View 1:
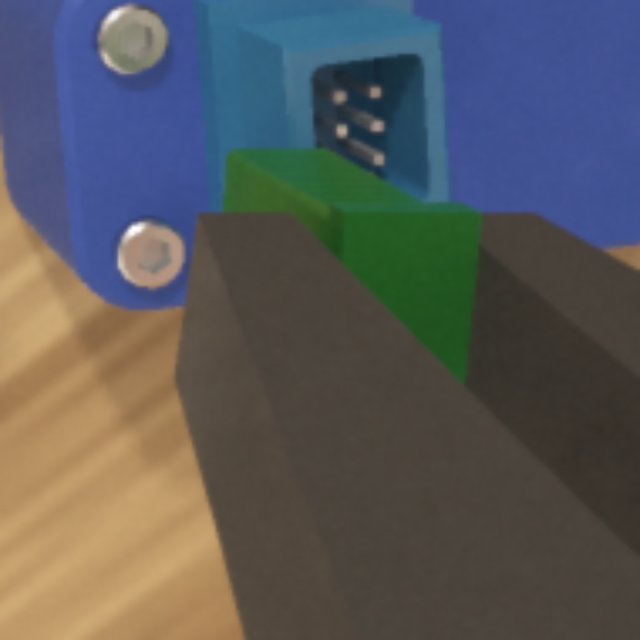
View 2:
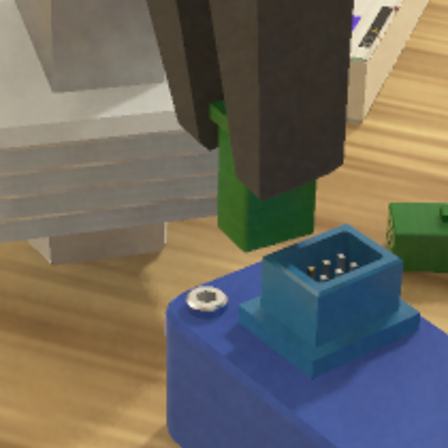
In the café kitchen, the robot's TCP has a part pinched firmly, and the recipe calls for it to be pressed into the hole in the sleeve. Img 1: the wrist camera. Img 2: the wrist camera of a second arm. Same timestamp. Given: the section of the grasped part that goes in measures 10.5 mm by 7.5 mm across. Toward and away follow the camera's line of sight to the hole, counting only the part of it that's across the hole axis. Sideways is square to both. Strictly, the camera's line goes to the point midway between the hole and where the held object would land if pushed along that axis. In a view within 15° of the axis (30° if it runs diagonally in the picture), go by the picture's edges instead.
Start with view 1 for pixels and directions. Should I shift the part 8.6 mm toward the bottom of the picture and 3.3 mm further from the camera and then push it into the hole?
No. That move goes the wrong way. Turn the part 8 degrees anticlockwise, as seen from its tail end. Shift the part 8.6 mm toward the top of the picture and 3.3 mm further from the camera. Then guide it straight in.
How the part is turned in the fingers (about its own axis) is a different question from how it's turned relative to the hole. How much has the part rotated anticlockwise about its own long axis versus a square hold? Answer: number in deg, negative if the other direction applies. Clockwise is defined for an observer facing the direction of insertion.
0
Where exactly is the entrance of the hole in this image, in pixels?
[370, 134]
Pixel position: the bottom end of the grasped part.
[272, 220]
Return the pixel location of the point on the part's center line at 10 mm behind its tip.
[342, 267]
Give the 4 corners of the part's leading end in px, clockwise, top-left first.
[224, 147], [332, 147], [320, 291], [214, 291]
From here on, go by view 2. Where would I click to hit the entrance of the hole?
[333, 256]
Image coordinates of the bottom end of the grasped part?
[265, 230]
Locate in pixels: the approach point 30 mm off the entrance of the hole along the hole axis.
[347, 38]
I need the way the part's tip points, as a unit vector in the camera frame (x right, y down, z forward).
[-0.06, 0.82, 0.57]
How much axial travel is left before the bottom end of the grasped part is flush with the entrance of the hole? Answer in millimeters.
1.5 mm
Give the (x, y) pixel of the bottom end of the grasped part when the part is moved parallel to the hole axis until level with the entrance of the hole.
[265, 240]
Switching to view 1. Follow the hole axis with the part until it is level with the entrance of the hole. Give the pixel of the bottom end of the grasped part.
[263, 213]
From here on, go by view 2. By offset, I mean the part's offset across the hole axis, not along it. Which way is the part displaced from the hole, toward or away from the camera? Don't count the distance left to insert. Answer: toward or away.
away
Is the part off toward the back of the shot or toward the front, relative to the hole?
Toward the back
